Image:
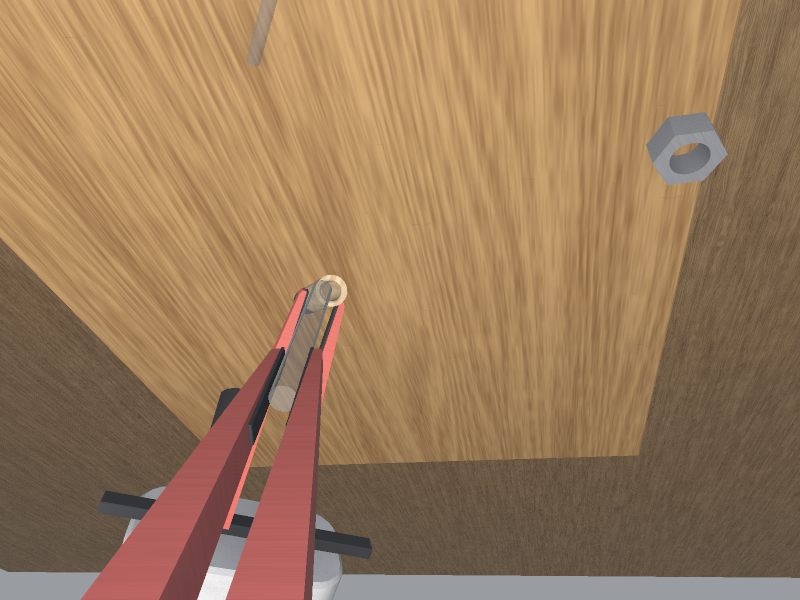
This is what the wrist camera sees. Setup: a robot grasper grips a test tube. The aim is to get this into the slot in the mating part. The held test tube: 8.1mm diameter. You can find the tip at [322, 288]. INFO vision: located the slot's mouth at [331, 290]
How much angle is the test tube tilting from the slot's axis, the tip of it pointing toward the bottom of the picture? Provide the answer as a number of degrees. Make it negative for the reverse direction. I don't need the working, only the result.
-26
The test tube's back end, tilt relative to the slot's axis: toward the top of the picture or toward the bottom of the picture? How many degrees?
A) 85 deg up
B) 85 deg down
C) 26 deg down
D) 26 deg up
C
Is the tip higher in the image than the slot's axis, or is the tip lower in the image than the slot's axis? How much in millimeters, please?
0.4 mm higher
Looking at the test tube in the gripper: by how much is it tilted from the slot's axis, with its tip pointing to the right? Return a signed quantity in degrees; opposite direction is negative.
16
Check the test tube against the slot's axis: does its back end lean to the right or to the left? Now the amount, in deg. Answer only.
16 deg left
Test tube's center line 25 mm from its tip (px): [314, 312]
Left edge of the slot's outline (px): [321, 290]
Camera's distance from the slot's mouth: 24.6 cm
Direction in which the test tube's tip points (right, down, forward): [0.00, -0.36, 0.93]
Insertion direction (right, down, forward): [-0.31, 0.07, 0.95]
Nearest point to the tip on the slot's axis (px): [333, 289]
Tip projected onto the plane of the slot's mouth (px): [320, 289]
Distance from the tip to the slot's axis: 4.6 mm
